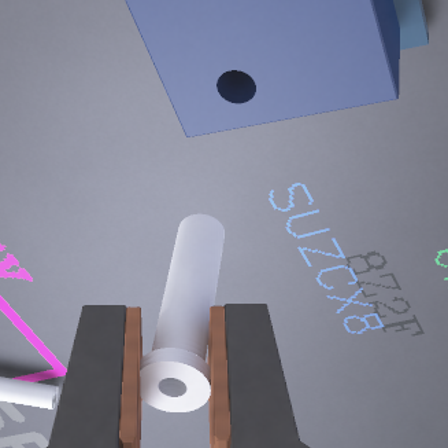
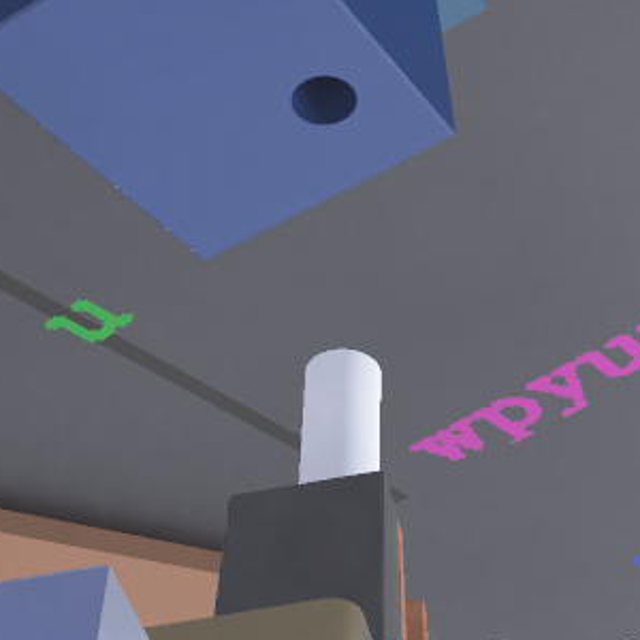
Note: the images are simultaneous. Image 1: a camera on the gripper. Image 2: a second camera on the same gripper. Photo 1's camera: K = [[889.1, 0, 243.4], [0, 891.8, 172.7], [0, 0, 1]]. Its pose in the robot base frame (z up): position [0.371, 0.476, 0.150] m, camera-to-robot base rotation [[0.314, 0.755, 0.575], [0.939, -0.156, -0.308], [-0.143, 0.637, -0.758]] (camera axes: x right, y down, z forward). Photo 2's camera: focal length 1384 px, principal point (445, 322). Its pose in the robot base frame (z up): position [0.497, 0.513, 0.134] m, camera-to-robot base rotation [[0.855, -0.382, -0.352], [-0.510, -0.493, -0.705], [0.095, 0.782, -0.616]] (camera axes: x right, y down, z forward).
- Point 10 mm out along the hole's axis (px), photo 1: (227, 122)
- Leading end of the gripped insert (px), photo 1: (201, 232)

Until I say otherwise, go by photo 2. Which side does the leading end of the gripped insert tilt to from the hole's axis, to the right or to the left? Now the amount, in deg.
4° right
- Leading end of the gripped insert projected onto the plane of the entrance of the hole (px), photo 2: (326, 97)
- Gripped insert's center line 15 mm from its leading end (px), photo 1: (187, 309)
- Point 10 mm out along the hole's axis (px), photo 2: (328, 170)
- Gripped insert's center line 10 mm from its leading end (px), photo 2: (339, 468)

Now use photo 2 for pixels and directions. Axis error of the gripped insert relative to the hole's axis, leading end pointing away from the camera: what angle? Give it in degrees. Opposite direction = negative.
2

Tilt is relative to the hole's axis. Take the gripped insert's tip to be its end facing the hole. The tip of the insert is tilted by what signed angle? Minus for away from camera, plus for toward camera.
-2°
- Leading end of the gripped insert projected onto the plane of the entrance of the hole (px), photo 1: (238, 89)
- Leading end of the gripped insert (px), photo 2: (343, 373)
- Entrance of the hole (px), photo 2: (324, 100)
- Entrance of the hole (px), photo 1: (236, 87)
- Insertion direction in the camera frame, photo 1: [0.14, -0.64, 0.76]
